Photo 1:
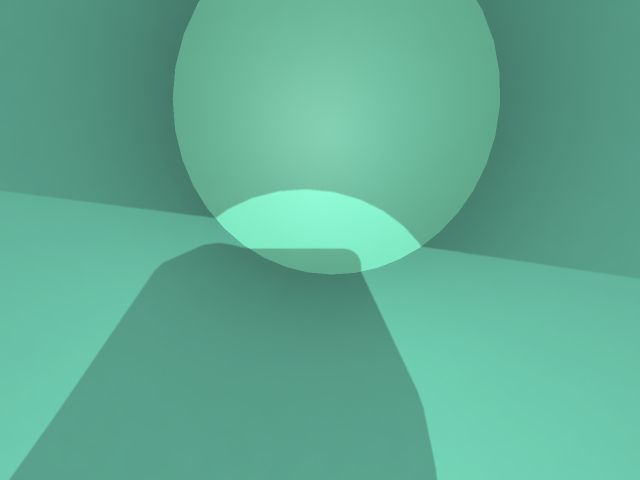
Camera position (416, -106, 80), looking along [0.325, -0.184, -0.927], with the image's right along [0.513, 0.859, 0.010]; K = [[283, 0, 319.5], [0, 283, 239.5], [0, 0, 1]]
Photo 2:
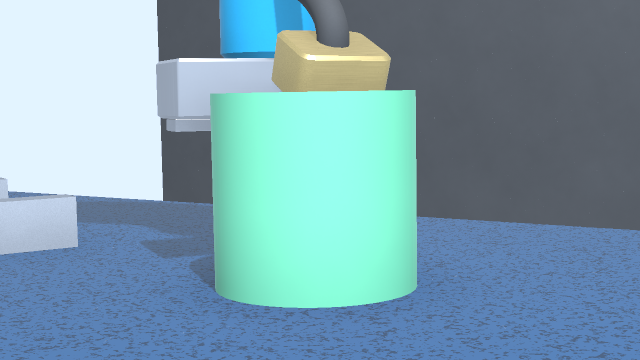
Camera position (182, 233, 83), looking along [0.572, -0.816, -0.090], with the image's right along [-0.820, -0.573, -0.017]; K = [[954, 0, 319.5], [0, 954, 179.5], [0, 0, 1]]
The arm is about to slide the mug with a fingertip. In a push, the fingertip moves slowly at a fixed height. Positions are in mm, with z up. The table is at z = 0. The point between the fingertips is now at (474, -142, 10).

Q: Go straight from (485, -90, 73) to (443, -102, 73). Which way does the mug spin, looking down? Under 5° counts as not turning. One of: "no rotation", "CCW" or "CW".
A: no rotation
